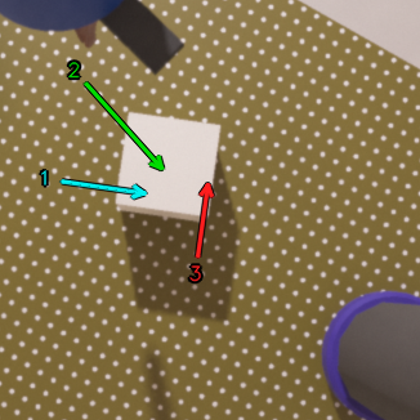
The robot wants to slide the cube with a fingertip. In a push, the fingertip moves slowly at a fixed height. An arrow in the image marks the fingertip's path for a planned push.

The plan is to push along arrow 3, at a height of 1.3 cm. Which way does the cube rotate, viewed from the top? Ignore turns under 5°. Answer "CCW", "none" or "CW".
CCW

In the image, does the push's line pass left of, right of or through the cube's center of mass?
Right of it

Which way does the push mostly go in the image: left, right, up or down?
up
